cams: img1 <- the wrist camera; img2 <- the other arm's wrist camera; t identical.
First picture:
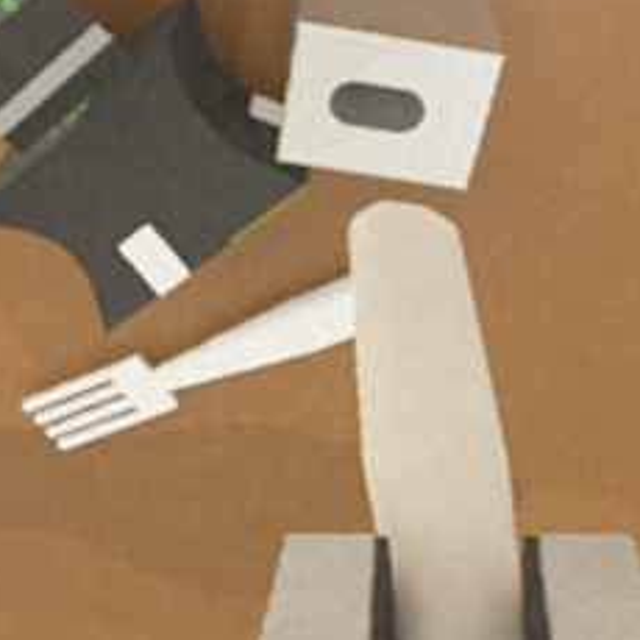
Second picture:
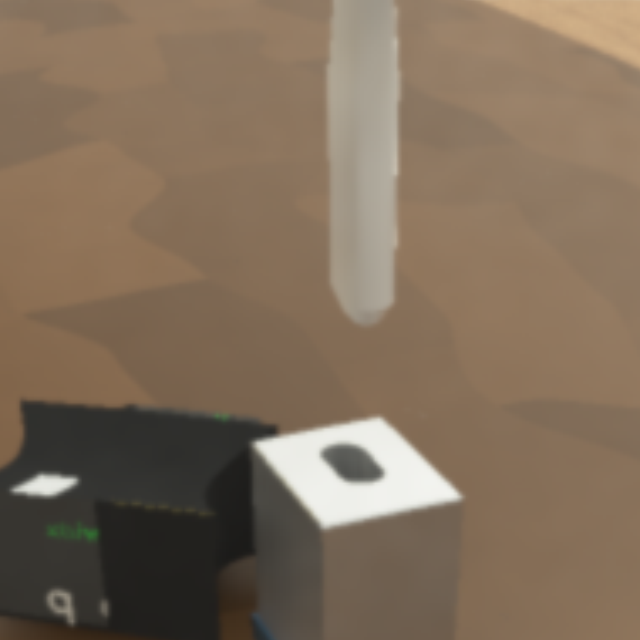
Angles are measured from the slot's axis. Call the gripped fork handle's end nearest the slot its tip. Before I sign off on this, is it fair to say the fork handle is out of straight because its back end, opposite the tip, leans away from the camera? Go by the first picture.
Yes

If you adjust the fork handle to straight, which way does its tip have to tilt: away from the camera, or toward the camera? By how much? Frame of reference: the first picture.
Away from the camera, 3 degrees

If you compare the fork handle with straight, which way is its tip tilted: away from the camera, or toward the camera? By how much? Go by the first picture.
Toward the camera, 3 degrees

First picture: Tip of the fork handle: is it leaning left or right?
Left.

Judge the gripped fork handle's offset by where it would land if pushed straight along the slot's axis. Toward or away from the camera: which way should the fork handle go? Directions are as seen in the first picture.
Toward the camera

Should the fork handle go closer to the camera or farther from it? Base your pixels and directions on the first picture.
Closer

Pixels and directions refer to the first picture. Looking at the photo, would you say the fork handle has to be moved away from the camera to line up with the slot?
No

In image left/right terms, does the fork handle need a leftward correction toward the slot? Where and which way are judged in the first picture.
Yes

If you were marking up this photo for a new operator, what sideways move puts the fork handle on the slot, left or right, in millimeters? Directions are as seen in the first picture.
Left, 3.2 mm

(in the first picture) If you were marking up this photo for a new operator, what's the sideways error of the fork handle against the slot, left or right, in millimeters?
Right, 3.2 mm
